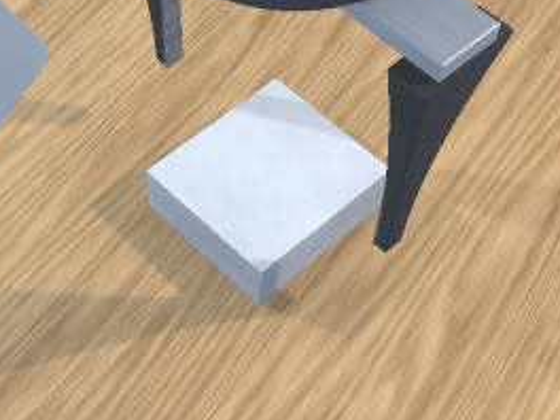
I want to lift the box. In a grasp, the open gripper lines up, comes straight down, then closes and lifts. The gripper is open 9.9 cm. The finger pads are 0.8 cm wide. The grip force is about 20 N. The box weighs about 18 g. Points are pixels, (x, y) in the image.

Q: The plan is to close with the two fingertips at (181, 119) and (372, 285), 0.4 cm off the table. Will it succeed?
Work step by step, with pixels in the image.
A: Way in: clear.
The fingers overlap it by 1.6 cm from their tips.
Width at the pads: 5.6 cm
Once gripped, the pads press on it head-on.
Weight: about 18 g
Center of mass: (268, 187), 0.1 cm horizontally from the middle of where it's gripped
The pads can hold that.
Answer: Yes.
